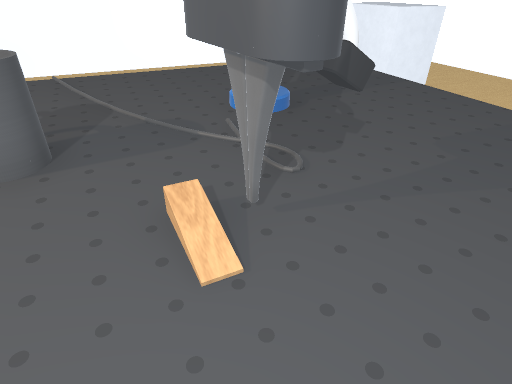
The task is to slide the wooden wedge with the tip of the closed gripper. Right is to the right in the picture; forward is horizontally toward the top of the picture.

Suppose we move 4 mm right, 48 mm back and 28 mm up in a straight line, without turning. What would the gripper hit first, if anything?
Nothing
